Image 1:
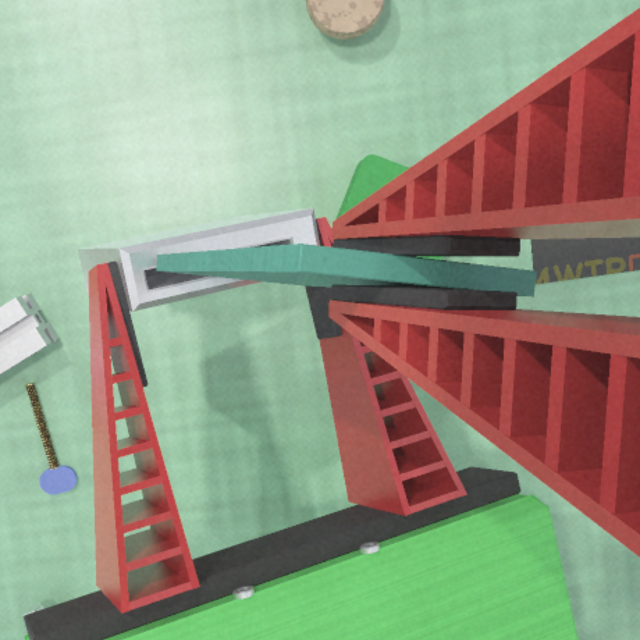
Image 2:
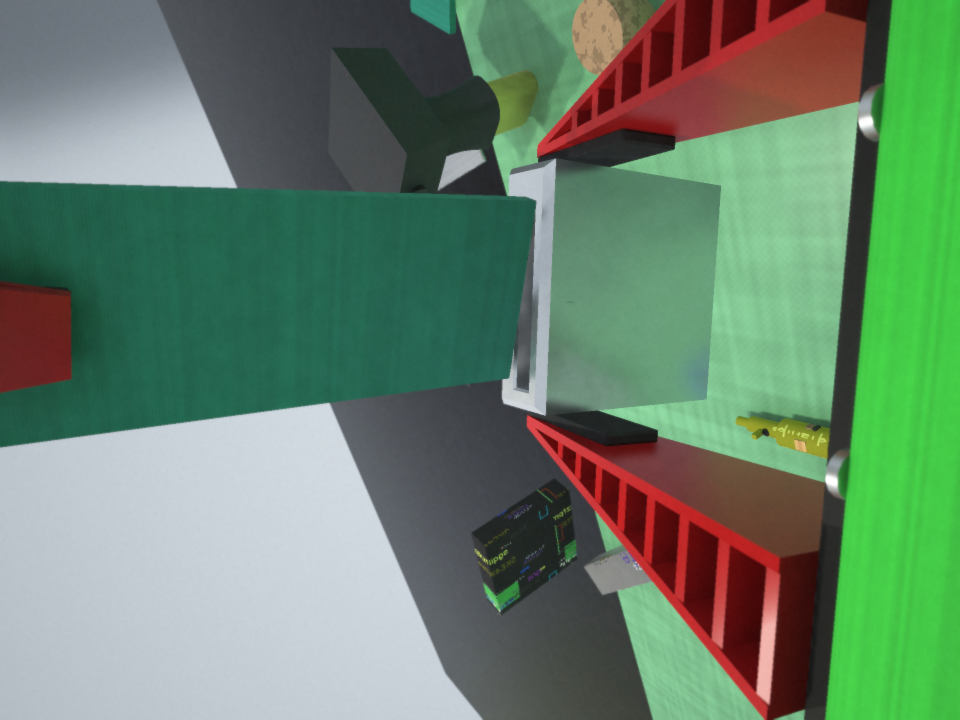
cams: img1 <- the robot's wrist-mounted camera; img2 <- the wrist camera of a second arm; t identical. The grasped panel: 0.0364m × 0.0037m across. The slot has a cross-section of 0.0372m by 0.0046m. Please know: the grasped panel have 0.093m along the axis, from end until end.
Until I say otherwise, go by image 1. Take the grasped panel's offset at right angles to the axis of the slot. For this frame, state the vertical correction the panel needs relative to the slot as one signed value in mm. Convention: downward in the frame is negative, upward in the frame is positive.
+1.5 mm

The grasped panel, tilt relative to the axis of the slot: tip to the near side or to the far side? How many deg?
far side, 4°
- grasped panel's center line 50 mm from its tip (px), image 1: [309, 270]
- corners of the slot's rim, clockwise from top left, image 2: [520, 205], [534, 203], [527, 390], [514, 387]
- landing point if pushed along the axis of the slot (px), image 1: [228, 270]
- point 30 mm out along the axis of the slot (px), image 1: [271, 265]
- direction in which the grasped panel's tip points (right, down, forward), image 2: [0.86, -0.10, 0.50]

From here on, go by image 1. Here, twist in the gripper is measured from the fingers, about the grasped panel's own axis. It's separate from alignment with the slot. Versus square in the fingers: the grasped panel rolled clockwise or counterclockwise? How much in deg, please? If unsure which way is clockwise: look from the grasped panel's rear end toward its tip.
clockwise, 4°

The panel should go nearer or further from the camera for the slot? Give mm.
Nearer, 1.7 mm.

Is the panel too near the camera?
No
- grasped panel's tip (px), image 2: [517, 291]
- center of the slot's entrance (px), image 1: [221, 263]
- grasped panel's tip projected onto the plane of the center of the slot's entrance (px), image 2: [529, 291]
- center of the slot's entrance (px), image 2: [524, 298]

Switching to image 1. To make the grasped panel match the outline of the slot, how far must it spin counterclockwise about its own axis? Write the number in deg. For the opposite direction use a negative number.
17

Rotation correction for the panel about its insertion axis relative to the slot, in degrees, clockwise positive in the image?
-17
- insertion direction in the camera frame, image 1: [-0.37, -0.14, 0.92]
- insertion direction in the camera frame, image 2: [0.85, -0.03, 0.53]
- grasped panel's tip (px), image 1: [232, 270]

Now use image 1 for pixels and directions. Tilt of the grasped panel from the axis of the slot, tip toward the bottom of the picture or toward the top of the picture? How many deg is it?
down, 1°

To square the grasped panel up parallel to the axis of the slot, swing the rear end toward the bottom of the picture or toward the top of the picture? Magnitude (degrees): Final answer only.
down, 1°

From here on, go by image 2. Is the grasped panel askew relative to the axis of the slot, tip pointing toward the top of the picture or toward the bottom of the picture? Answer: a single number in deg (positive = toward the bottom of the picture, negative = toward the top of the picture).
-4

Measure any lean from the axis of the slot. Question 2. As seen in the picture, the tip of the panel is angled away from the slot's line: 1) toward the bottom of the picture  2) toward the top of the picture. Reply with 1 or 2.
2
